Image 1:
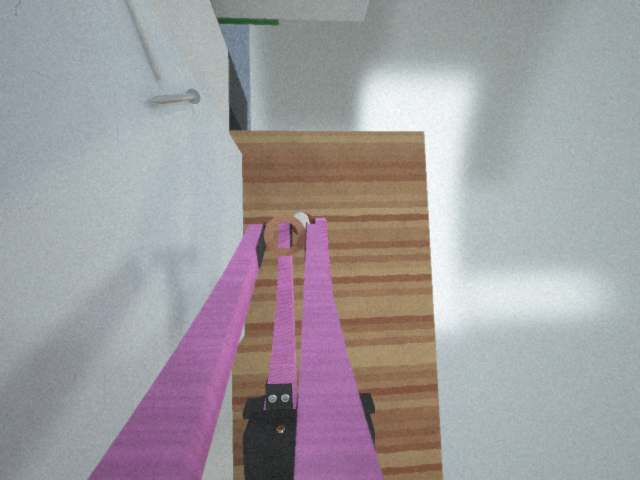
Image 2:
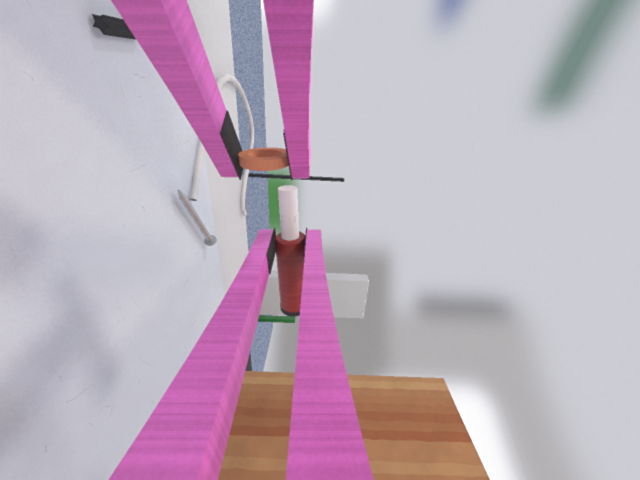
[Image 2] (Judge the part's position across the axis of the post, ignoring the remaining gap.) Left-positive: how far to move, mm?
-8.2 mm

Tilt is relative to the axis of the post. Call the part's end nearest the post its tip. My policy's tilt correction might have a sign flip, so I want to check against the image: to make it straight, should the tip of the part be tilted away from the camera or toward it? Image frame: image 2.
The tip should be tilted toward the camera.

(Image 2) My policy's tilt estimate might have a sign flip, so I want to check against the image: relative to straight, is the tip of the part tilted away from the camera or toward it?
The tip is tilted away from the camera.

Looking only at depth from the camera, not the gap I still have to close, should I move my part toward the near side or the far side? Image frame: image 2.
Toward the far side.
